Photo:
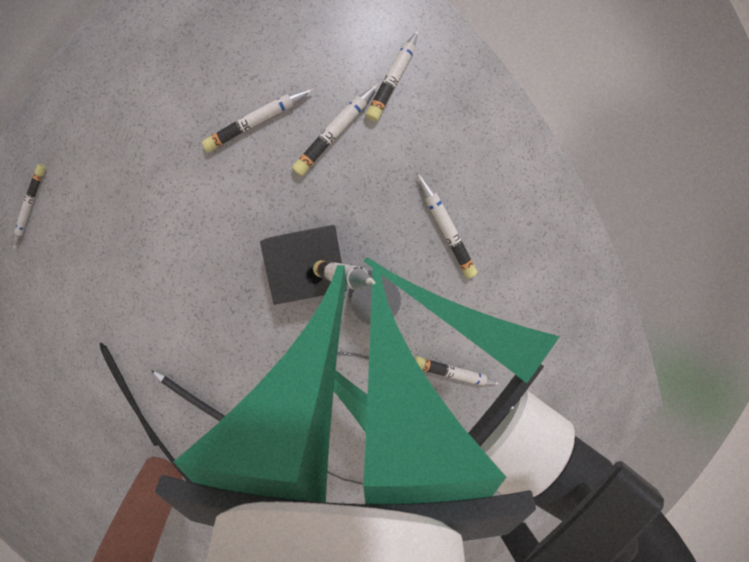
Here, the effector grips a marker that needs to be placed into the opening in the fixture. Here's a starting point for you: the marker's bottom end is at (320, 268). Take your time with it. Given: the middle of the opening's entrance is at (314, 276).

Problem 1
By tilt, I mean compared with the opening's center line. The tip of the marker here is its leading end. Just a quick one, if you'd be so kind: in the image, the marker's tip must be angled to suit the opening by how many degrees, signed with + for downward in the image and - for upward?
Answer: -5°
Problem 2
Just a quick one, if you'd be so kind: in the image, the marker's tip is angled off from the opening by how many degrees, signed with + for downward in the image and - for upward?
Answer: +5°
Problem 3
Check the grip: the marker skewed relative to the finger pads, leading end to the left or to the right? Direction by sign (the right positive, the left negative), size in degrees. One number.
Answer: -23
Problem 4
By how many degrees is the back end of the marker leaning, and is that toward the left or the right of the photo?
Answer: 14°, toward the right.
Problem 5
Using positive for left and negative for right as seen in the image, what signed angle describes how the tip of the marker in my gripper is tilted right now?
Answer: 14°
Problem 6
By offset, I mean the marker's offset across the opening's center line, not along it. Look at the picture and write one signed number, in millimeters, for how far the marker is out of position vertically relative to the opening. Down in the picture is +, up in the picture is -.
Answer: -5.9 mm
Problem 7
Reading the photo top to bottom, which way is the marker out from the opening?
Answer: Toward the top
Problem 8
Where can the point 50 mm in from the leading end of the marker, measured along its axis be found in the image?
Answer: (340, 273)
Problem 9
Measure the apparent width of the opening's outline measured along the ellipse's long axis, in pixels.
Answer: 17 px
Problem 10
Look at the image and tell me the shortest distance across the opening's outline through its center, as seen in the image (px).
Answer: 16 px
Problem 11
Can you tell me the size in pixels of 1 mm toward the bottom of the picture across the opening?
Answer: 1.3
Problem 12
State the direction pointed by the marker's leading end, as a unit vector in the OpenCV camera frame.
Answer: [-0.39, -0.09, 0.92]
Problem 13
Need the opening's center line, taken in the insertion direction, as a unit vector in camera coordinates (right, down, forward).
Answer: [-0.16, -0.19, 0.97]
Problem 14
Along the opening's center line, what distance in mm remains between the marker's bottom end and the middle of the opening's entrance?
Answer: Hard to tell when looking along the axis: roughly 0 to 23 mm. A side view would settle it.
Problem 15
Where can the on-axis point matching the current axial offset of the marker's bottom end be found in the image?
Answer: (314, 276)
